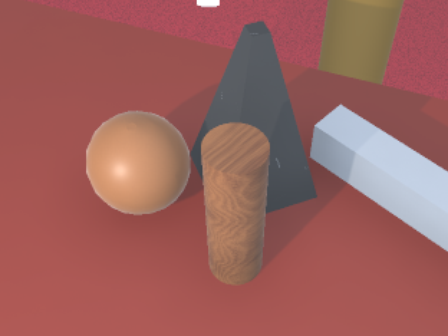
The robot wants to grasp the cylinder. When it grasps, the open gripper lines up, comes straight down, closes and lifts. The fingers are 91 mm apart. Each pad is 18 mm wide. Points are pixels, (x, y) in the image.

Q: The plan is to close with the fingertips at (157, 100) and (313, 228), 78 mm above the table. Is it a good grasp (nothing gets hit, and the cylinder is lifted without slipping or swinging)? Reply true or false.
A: true
